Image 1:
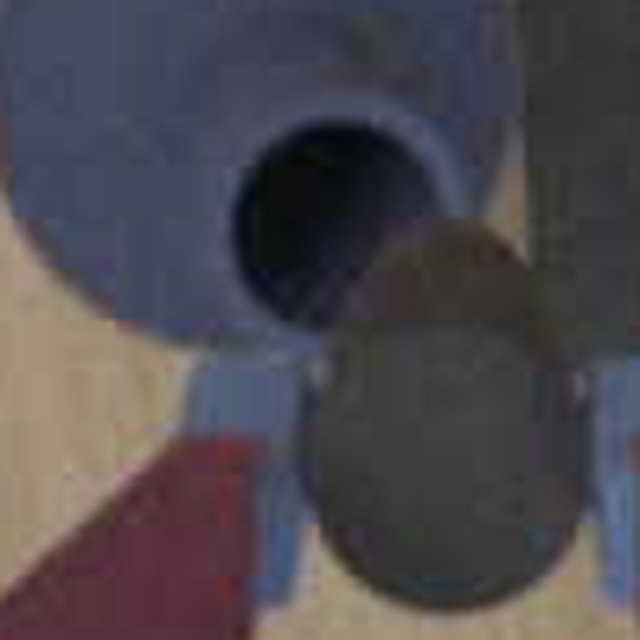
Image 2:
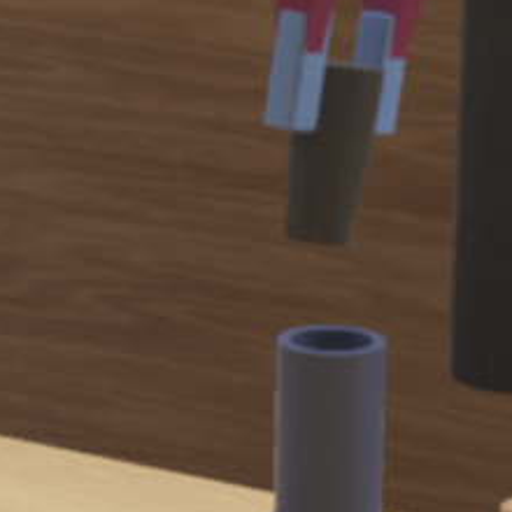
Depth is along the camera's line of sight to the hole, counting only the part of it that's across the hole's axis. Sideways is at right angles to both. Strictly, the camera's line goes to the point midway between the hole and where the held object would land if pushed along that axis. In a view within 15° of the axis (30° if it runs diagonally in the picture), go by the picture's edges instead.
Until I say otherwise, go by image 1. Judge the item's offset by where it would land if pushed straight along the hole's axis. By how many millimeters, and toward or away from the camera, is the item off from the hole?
3 mm away from the camera.
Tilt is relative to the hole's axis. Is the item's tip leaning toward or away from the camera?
It's leaning away from the camera.
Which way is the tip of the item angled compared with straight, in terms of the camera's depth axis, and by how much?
Away from the camera, 6°
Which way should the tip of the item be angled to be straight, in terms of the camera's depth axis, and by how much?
Toward the camera, 6°
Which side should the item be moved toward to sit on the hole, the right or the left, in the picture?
left
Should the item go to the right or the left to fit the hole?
It should go to the left.
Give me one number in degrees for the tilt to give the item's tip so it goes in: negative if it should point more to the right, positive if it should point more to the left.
+9°
